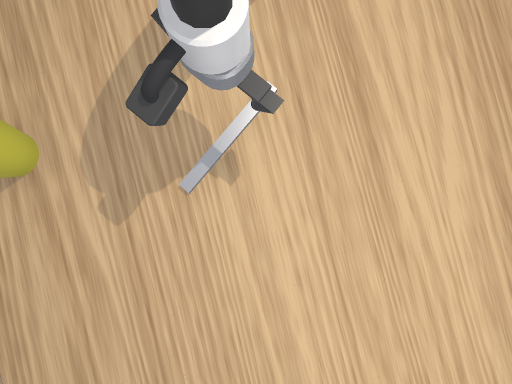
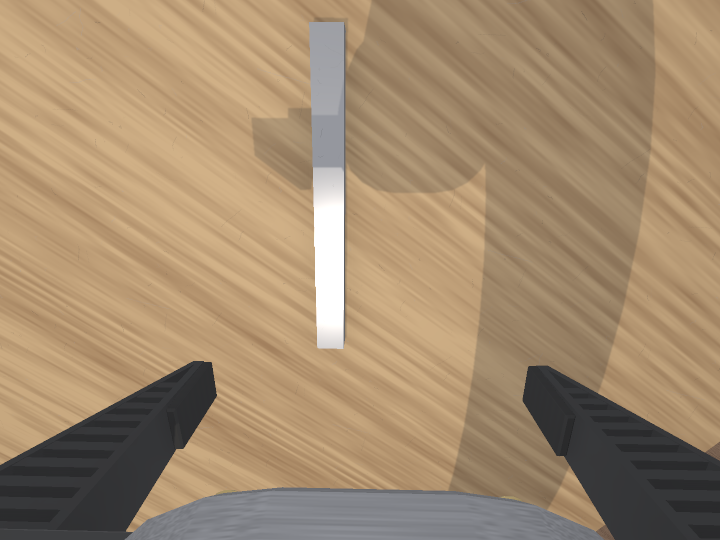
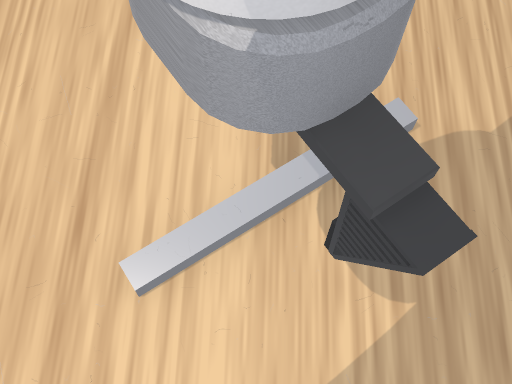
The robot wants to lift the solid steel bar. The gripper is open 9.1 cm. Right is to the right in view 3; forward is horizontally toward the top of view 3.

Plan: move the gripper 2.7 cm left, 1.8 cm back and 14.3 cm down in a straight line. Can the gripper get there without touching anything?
No
